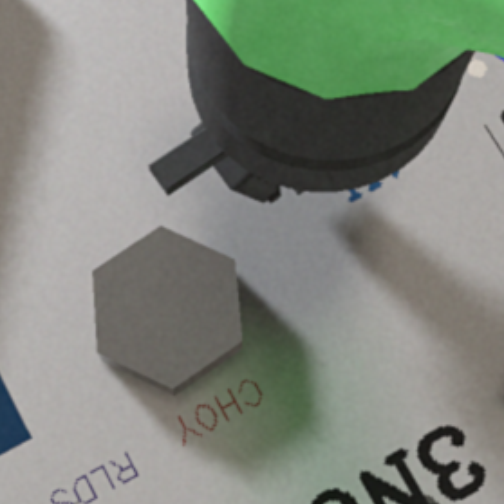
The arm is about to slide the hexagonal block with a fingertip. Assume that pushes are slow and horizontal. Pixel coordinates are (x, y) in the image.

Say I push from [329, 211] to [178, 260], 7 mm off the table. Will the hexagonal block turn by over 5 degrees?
Yes
